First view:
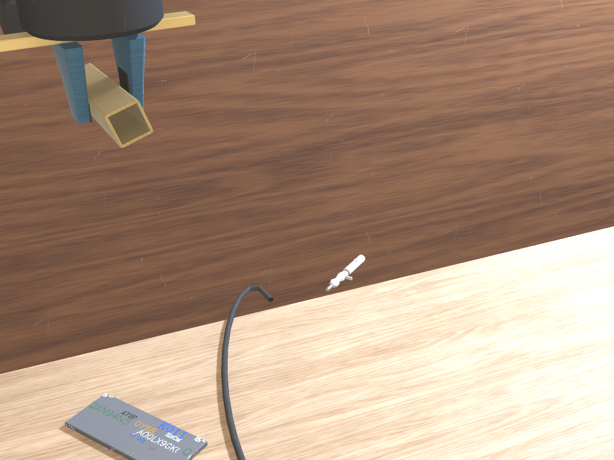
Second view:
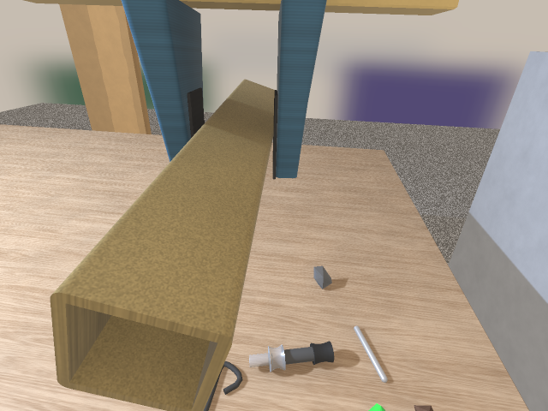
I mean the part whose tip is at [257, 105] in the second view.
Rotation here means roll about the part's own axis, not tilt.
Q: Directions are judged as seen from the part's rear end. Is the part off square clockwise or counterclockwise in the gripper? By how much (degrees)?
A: clockwise, 17.1 degrees

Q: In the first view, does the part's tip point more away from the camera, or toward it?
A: toward

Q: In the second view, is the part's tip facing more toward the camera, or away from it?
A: away
